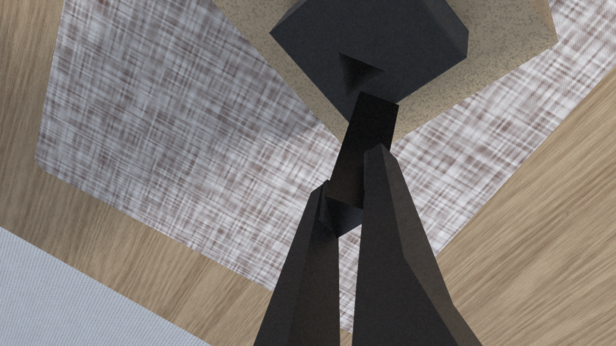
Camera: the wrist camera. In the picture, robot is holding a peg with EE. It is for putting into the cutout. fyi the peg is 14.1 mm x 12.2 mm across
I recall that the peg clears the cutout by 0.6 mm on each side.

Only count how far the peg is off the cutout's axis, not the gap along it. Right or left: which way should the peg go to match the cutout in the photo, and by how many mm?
Left, 10 mm

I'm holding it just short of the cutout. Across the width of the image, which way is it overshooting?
To the right.

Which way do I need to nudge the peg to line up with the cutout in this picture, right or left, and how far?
Left, 10 mm

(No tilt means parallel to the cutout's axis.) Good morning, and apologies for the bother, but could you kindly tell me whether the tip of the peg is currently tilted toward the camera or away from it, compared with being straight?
Away

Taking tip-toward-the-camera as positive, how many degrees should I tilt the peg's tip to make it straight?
2 degrees

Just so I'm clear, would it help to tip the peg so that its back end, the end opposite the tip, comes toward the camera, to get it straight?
No

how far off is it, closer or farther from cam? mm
farther, 9 mm

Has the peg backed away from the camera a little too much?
Yes
